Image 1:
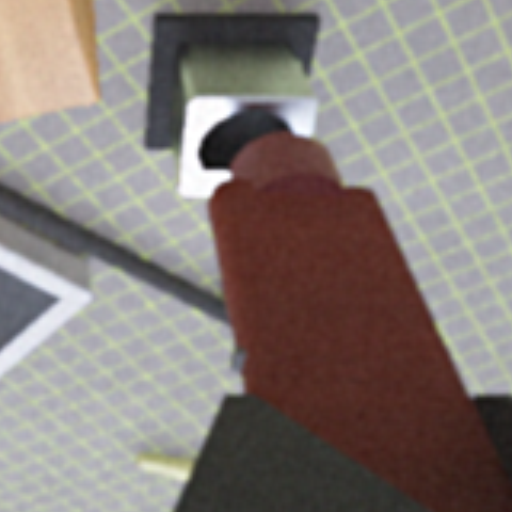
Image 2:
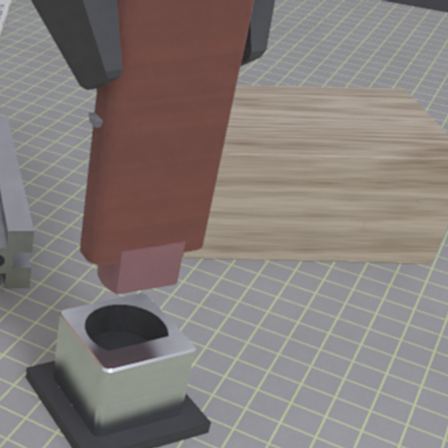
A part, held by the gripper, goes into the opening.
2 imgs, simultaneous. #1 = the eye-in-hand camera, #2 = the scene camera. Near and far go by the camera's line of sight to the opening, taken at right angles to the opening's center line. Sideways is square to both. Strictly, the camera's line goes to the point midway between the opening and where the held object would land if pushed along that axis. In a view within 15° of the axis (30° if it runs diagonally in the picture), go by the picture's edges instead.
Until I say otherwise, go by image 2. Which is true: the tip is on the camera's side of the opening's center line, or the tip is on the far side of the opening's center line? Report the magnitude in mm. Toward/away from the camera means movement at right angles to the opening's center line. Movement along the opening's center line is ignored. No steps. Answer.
Far side, 5.5 mm
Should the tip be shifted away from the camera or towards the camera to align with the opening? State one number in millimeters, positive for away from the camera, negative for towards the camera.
-5.5
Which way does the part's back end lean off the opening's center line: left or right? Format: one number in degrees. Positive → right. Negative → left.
0
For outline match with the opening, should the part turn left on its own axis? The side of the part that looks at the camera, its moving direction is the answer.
No
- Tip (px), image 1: x=280, y=170
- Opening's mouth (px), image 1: x=246, y=149
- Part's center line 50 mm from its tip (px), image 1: x=365, y=426
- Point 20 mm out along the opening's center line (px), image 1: x=267, y=223
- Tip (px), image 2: x=136, y=277
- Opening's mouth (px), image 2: x=126, y=329
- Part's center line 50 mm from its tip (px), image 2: x=169, y=68
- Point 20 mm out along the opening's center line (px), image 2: x=138, y=257
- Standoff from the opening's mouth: 11.1 mm
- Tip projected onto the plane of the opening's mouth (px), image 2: x=130, y=315
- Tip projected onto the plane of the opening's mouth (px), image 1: x=267, y=132
